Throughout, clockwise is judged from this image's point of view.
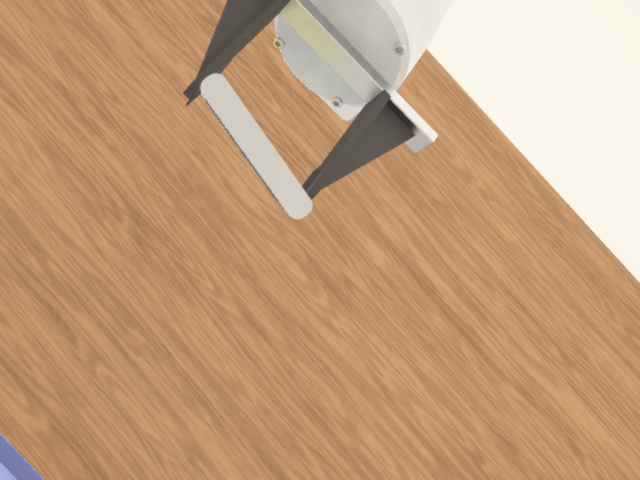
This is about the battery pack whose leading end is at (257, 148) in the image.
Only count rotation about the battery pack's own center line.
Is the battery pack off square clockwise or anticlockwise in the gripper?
clockwise
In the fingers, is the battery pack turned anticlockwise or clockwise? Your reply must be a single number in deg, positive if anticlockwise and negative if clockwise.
-11
